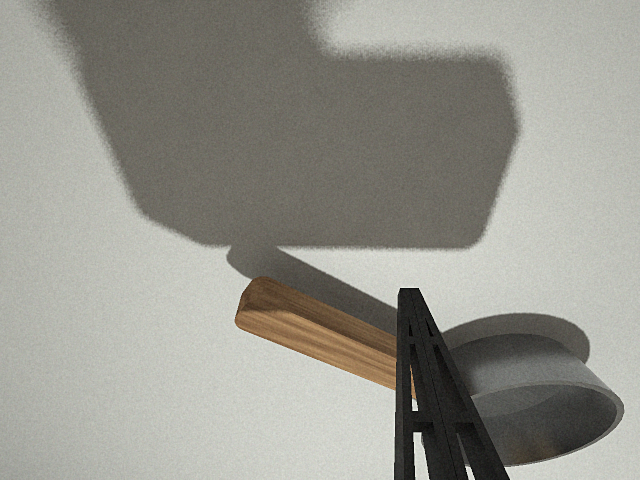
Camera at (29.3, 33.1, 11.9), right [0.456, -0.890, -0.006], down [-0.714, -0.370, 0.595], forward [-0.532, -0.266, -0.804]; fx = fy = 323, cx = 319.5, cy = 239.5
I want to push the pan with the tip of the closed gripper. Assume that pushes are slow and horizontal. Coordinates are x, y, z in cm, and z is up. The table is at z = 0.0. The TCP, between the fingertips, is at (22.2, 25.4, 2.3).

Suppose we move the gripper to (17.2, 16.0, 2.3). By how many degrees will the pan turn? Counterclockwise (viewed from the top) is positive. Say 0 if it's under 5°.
0
